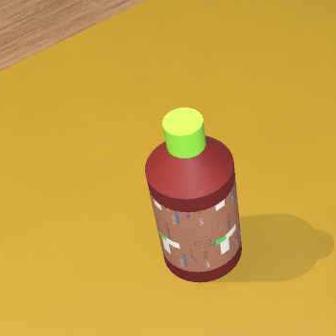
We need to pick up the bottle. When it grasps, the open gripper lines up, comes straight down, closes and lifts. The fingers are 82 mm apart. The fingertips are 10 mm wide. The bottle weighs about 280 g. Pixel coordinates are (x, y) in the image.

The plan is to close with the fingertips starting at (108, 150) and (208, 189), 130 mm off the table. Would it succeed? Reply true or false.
false
